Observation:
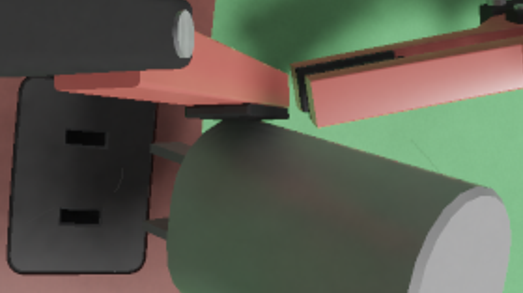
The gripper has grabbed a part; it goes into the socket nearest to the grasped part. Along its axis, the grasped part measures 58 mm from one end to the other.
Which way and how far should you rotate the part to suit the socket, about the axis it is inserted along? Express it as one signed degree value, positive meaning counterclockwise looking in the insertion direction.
-4°
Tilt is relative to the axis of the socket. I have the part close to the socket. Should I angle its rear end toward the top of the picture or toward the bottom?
Top
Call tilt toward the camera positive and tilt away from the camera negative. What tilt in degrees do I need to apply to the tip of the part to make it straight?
-14°
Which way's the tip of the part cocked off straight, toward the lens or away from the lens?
Toward
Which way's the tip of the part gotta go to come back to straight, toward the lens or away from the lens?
Away
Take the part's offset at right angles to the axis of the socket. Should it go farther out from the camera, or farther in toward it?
Farther in toward the camera, 10.7 mm.
